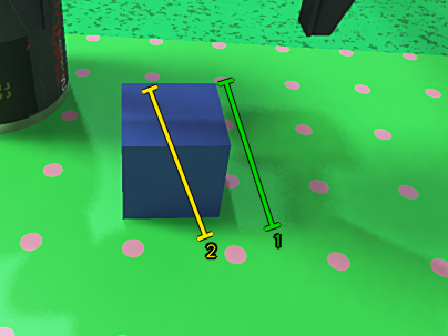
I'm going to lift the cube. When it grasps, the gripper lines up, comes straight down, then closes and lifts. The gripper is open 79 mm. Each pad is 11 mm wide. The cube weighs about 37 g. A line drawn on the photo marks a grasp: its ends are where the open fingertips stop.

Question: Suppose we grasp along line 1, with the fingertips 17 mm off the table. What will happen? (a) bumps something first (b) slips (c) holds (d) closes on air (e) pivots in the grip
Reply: d
